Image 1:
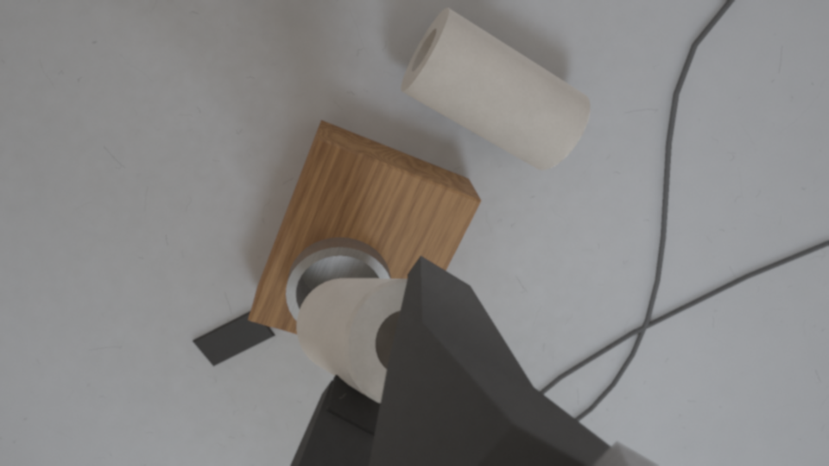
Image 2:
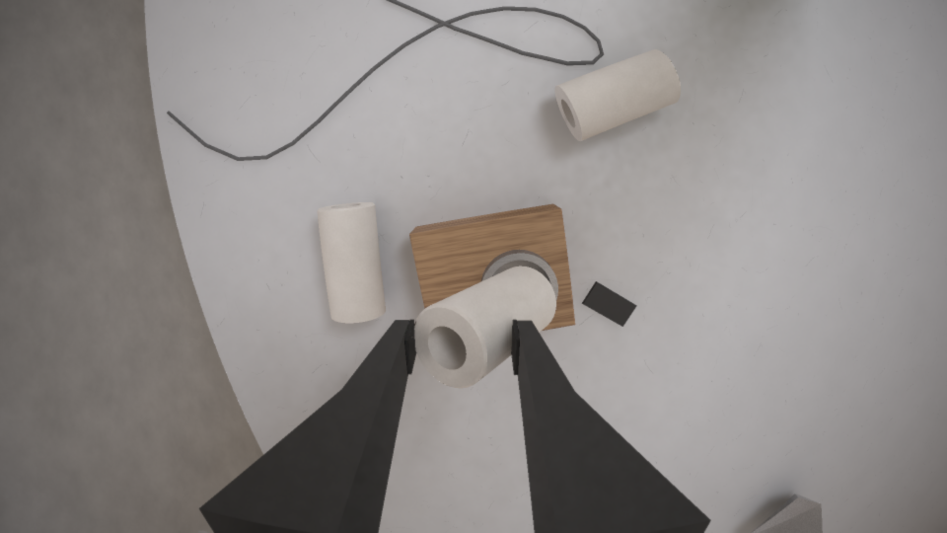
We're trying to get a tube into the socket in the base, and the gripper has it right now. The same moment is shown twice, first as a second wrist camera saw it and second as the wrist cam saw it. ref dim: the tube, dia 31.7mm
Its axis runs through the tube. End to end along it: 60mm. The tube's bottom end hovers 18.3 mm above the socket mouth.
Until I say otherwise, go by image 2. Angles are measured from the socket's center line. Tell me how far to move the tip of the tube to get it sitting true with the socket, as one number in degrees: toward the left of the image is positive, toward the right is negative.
30°
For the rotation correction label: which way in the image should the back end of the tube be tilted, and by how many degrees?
Right, 30°
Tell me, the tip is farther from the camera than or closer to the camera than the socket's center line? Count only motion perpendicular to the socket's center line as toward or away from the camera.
closer
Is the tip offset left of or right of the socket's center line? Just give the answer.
right
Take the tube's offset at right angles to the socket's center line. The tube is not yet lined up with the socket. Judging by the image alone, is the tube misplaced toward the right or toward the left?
Toward the right
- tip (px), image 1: (342, 324)
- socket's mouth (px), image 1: (339, 294)
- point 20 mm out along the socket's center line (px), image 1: (339, 324)
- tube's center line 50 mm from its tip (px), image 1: (392, 338)
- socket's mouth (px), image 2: (519, 291)
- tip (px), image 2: (524, 299)
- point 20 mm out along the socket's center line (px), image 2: (523, 304)
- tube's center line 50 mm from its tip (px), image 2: (463, 338)
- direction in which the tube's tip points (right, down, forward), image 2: [0.53, -0.20, 0.82]
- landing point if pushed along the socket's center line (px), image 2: (520, 288)
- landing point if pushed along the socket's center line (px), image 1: (343, 297)
